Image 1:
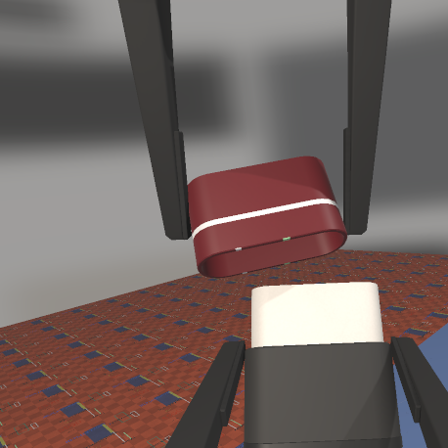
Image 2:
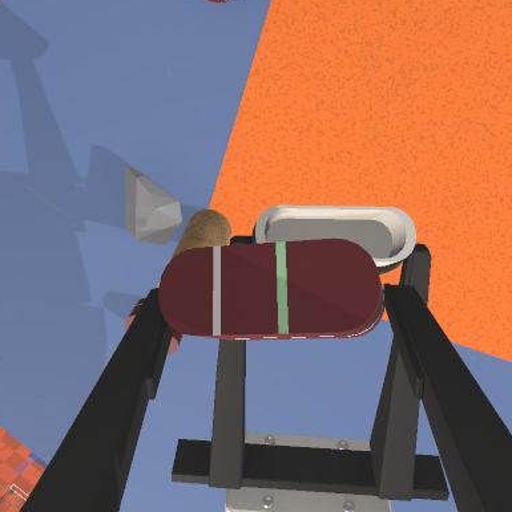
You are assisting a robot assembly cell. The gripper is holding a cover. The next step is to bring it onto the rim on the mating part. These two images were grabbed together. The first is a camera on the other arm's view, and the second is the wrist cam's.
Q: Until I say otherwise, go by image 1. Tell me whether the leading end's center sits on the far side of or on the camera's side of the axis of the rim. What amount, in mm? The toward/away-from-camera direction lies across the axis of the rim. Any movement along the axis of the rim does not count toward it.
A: Camera's side, 20.5 mm

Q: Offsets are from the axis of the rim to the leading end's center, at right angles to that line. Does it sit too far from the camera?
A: No.

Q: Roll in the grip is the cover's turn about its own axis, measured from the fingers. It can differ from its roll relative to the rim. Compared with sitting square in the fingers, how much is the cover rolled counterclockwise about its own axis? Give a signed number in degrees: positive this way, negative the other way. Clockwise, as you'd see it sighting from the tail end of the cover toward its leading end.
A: 0

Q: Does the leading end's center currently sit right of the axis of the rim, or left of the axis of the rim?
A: Left

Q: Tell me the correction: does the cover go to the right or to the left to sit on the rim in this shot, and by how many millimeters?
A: To the right, 14.3 millimeters

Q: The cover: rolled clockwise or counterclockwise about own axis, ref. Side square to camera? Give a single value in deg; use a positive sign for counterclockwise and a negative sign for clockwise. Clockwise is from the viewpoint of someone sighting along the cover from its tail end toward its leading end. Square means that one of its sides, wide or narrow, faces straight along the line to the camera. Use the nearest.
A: 4

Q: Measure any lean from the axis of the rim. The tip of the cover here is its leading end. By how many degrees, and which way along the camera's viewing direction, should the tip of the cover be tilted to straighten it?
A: 6° away from the camera

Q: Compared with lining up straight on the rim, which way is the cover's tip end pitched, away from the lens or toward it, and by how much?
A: Toward the lens, 6°

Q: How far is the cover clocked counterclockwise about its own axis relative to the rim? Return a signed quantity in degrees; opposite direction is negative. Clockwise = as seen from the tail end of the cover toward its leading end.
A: 3

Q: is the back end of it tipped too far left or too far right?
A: left

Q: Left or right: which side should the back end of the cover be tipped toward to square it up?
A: Right
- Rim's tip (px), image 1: (314, 289)
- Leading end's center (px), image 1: (274, 255)
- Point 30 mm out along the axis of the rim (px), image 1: (311, 219)
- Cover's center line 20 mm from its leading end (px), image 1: (262, 207)
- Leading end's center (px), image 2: (289, 301)
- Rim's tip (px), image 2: (334, 233)
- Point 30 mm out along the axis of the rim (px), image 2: (346, 218)
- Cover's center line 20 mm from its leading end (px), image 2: (274, 293)
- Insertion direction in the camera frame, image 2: [0.06, 0.22, 0.97]
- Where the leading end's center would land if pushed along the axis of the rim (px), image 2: (289, 301)
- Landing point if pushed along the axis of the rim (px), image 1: (274, 276)
